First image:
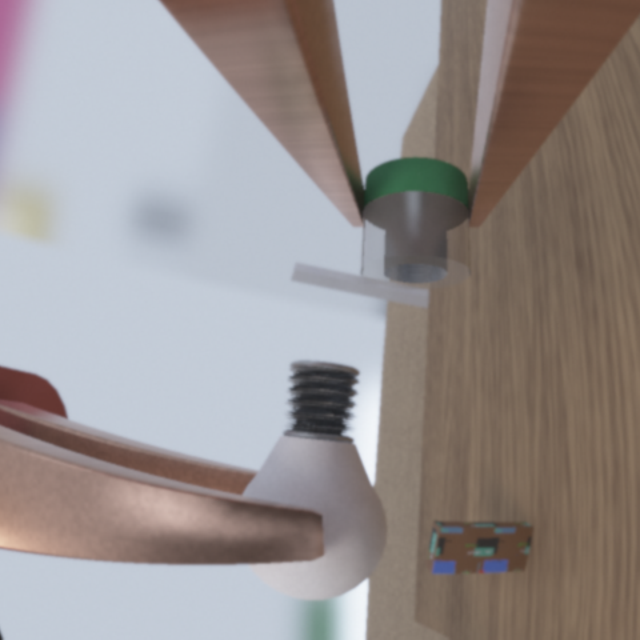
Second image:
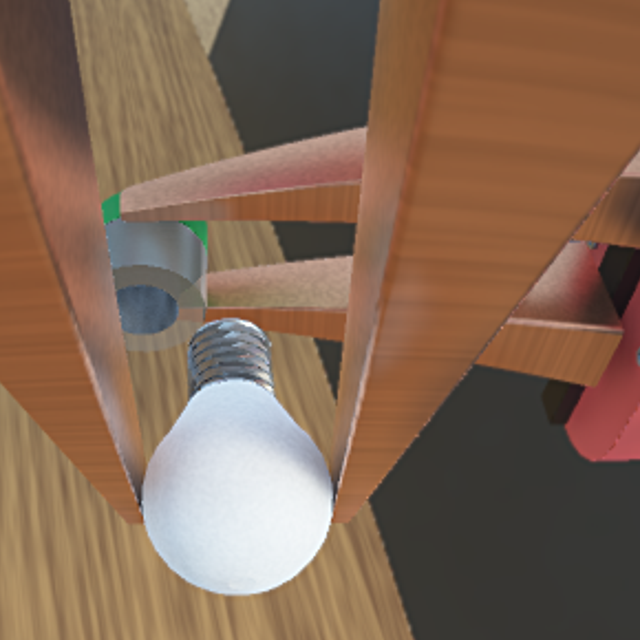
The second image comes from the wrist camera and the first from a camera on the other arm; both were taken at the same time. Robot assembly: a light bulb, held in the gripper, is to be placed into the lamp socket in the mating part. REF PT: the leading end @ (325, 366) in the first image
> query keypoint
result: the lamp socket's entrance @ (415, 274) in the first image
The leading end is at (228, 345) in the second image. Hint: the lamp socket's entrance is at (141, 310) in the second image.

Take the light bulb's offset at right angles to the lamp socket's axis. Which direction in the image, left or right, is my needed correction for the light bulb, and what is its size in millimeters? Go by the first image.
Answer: Right, 18.4 mm
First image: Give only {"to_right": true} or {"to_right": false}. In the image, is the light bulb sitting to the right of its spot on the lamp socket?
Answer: {"to_right": false}
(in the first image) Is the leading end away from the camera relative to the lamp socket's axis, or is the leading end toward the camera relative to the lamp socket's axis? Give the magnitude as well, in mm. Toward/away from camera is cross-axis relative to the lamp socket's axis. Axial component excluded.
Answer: Toward, 15.9 mm
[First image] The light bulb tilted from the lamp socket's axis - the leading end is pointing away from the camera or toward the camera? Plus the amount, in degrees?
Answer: Away, 2°
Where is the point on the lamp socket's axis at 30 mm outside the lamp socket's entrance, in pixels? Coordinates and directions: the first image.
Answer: (414, 404)
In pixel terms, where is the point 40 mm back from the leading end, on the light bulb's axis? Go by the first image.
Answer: (308, 574)
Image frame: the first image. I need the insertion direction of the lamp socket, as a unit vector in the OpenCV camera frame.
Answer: [0.00, -0.94, 0.35]
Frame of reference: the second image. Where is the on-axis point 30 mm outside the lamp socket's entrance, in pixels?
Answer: (132, 433)
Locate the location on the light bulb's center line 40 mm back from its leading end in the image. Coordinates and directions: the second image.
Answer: (240, 555)
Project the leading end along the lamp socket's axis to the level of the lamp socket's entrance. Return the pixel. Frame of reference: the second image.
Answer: (228, 247)
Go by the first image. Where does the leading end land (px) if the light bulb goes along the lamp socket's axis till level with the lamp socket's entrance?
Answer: (331, 246)
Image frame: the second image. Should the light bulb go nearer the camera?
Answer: No
